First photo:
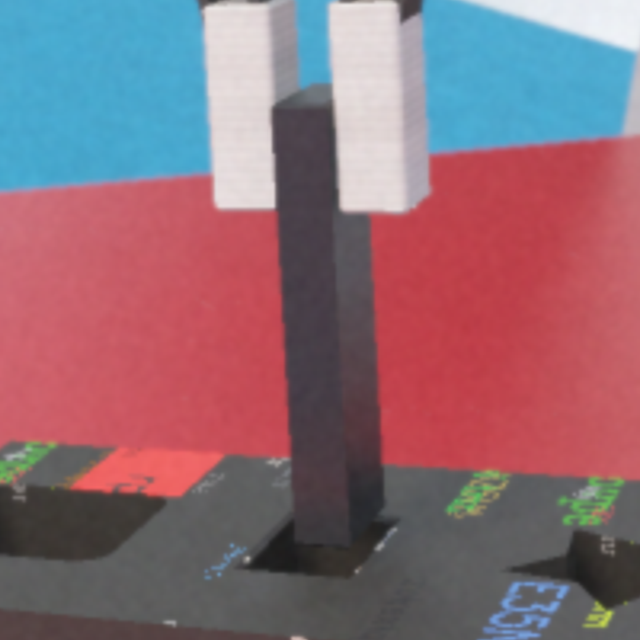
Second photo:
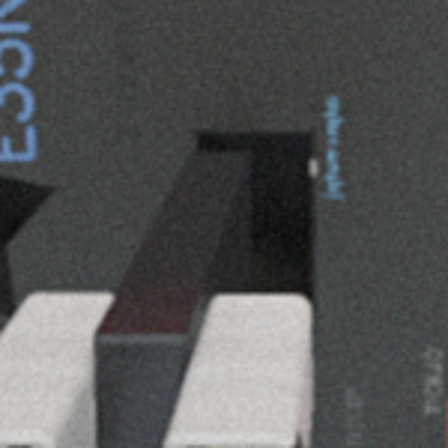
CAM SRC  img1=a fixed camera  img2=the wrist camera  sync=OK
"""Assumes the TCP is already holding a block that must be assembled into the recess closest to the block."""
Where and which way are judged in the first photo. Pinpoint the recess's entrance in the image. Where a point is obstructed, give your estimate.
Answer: (319, 542)
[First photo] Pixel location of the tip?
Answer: (341, 527)
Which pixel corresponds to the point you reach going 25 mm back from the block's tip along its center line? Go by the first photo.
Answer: (330, 341)
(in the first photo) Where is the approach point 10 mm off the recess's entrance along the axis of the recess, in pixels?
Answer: (315, 469)
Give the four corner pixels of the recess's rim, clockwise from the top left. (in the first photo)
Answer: (294, 511), (396, 518), (347, 576), (239, 567)
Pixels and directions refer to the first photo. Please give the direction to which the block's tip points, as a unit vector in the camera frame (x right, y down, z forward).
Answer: [0.08, 0.99, 0.15]
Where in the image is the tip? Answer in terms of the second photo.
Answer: (222, 215)
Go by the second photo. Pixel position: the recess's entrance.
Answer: (254, 226)
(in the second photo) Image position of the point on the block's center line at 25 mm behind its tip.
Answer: (195, 288)
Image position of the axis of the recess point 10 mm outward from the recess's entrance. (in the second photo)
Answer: (247, 252)
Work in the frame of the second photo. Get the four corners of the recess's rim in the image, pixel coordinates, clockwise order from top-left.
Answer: (196, 135), (311, 136), (311, 315), (199, 314)
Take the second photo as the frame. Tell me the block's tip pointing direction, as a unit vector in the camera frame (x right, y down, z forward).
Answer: [0.02, -0.15, 0.99]
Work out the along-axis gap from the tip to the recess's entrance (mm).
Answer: 3.1
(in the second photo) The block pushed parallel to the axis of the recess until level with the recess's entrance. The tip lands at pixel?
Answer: (224, 208)
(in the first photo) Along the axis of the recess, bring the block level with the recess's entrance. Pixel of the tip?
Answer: (342, 550)
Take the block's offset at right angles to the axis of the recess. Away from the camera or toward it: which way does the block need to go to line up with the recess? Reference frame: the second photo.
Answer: away
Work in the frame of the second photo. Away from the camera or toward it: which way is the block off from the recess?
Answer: toward
